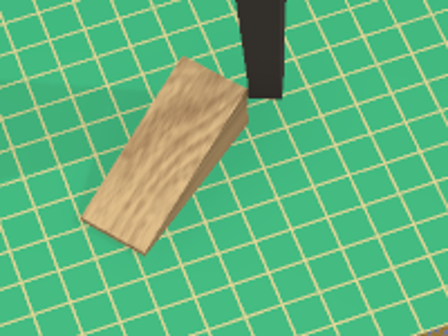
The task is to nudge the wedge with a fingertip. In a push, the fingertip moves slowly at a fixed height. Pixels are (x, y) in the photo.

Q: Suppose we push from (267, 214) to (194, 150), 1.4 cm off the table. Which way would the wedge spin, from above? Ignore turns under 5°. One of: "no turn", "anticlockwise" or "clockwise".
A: no turn
